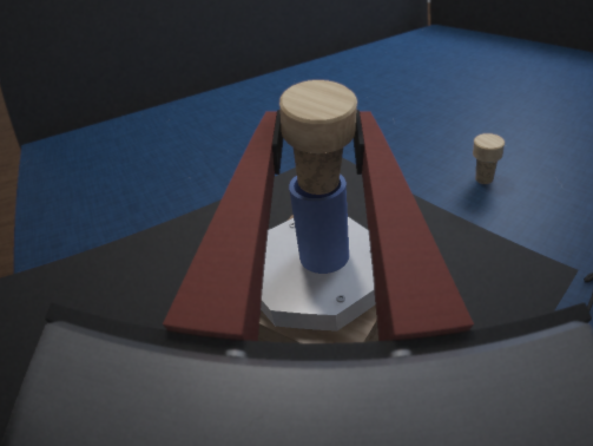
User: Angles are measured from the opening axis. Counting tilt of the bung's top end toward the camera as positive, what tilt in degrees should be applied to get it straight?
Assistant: -10.9°
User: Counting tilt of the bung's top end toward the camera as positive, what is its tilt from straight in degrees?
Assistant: 10.9°
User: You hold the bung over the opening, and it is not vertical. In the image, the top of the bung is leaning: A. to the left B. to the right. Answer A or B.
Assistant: B
